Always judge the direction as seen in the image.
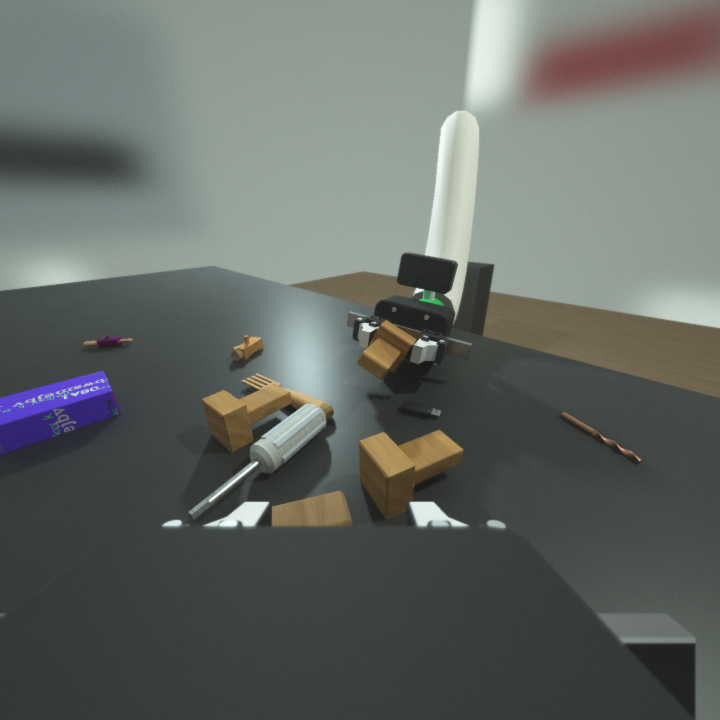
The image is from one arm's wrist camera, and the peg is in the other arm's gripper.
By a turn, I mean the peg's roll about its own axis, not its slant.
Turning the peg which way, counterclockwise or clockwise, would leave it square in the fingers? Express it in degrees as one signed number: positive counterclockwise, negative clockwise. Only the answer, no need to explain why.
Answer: 20
